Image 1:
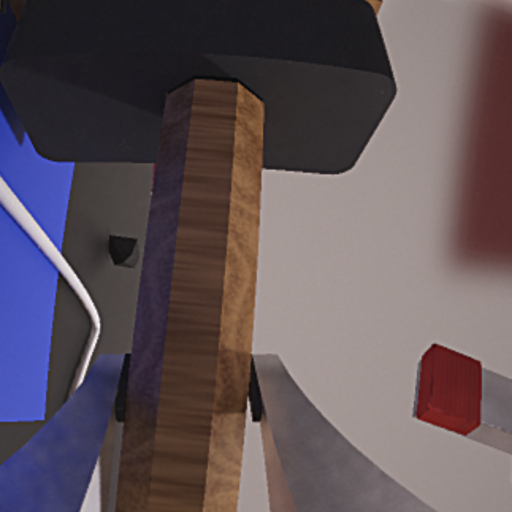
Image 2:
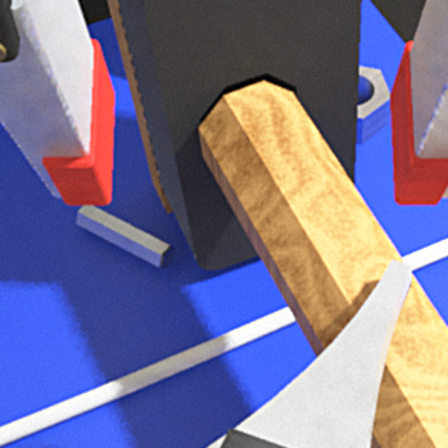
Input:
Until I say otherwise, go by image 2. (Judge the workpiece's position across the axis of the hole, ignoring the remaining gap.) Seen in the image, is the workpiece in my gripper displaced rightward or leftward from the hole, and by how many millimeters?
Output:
Leftward, 2 mm
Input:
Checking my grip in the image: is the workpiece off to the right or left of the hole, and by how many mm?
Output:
Left, 2 mm
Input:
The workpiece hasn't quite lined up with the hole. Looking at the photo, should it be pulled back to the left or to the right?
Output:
It should be pulled back to the right.
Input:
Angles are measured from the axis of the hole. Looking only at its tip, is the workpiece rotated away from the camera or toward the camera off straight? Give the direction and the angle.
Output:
Toward the camera, 3°
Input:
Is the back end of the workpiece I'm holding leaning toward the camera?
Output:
No.
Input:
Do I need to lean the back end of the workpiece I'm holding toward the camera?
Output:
Yes.
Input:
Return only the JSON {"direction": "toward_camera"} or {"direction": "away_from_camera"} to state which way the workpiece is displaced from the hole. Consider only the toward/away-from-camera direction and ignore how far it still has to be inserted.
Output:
{"direction": "toward_camera"}
